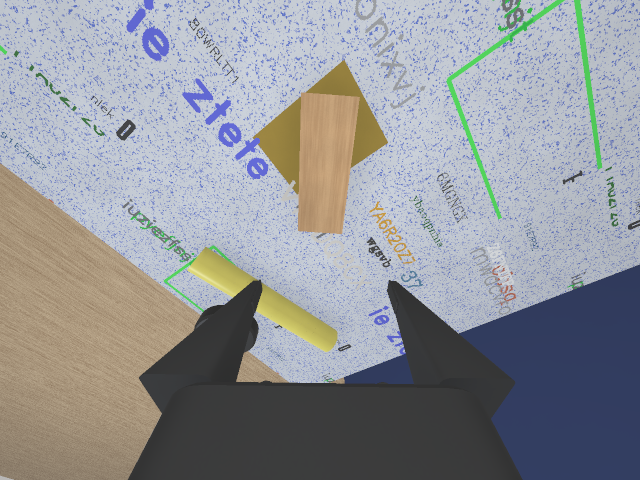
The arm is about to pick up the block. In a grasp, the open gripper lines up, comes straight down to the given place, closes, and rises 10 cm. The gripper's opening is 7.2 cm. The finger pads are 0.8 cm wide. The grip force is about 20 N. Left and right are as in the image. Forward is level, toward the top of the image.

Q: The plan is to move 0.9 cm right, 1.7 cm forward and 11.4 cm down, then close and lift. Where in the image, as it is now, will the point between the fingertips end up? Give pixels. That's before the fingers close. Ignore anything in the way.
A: (333, 191)

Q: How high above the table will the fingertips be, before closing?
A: 3.2 cm

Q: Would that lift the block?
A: Yes.

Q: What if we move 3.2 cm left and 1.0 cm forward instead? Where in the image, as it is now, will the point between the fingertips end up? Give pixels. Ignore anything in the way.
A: (266, 269)

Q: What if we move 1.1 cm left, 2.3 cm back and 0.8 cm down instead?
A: (307, 303)
